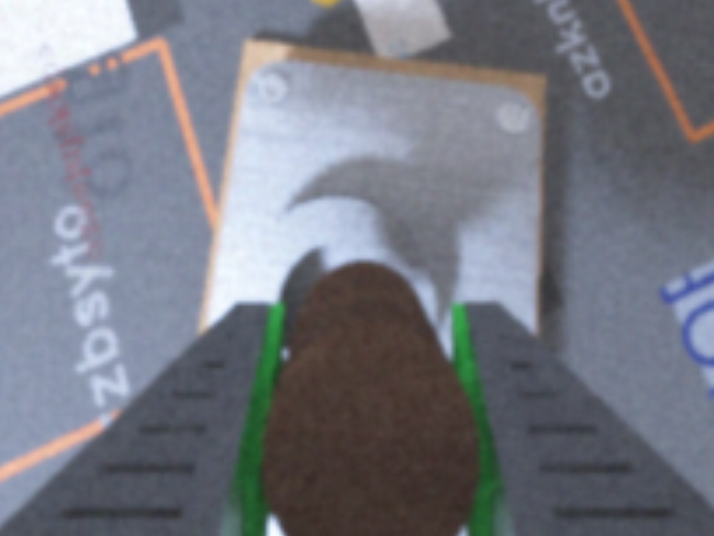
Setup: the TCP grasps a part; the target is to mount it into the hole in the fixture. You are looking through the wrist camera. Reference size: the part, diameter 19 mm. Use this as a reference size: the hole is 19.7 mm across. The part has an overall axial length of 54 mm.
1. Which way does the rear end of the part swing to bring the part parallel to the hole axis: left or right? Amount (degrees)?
Left, 1°

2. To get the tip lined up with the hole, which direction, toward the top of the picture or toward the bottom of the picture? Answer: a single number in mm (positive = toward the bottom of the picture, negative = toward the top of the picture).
0.7

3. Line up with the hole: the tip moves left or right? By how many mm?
Left, 4.7 mm
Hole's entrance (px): (335,310)
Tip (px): (362,338)
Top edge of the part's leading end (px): (362,259)
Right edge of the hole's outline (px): (394,310)
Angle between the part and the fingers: 25°

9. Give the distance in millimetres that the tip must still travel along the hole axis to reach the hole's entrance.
Unclear from nearly end-on: roughly 22 to 42 mm. A side view would settle it.
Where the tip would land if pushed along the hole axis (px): (363,306)
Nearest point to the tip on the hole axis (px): (328,344)
